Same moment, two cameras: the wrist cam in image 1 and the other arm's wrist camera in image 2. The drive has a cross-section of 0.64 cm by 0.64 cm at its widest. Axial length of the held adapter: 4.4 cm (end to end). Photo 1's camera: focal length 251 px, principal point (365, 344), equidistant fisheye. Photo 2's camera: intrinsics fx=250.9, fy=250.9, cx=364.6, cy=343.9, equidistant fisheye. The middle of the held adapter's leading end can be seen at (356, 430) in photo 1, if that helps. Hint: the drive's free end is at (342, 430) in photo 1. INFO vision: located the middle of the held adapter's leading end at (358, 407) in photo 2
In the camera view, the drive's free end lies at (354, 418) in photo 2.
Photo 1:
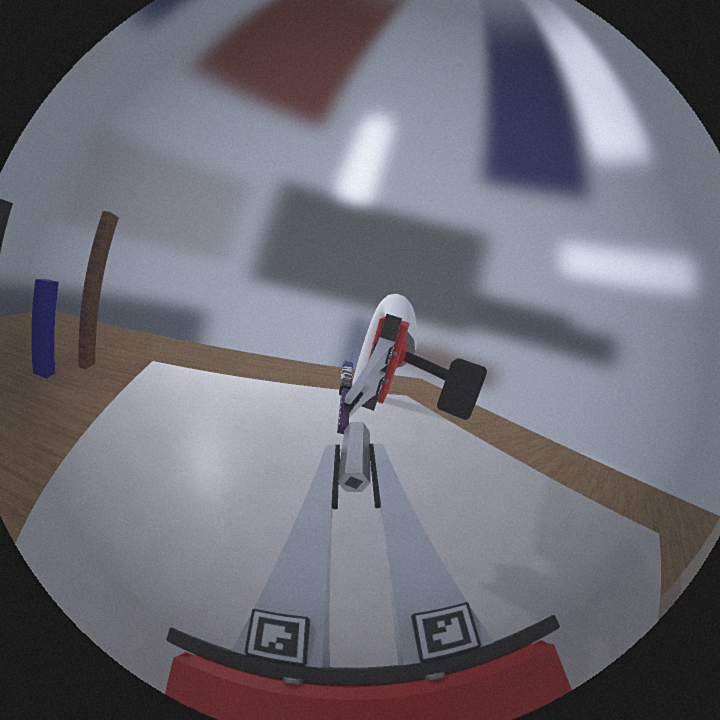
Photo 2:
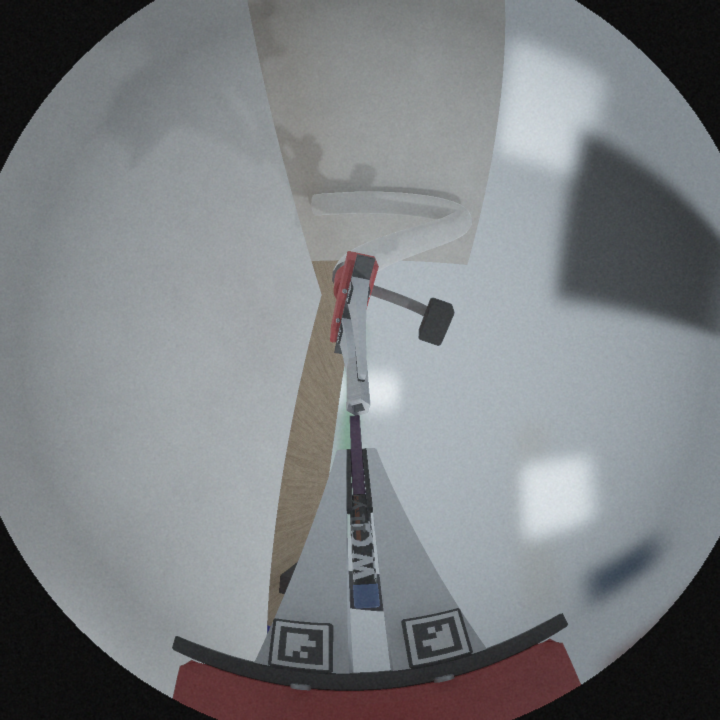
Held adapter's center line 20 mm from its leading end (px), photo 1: (355, 451)
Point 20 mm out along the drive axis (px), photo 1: (341, 451)
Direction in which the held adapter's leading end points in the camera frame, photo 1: [0.01, -0.26, 0.97]
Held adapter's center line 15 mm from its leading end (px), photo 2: (357, 391)
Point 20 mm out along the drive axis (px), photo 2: (353, 395)
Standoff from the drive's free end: 1.4 mm
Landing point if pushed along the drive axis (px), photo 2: (358, 409)
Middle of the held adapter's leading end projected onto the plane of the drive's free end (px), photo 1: (356, 429)
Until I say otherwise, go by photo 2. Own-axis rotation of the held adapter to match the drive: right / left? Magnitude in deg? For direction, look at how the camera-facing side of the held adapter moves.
17° right
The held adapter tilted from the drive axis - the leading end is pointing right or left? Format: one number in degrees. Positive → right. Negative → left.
-1
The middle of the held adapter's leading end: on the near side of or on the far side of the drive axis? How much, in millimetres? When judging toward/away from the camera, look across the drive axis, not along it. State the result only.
8.4 mm to the near side
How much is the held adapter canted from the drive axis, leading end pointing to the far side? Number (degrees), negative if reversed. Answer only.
-3
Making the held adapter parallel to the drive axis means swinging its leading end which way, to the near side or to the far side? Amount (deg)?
3° to the far side
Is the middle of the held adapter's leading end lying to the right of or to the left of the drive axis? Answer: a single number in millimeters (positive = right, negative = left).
+2.4
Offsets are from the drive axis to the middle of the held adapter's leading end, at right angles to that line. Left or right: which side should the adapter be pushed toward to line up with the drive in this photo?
left
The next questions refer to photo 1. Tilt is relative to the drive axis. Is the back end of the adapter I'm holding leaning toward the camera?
Yes.
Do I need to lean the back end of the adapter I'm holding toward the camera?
No.
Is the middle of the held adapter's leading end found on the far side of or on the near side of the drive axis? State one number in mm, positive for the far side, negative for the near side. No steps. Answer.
-0.7
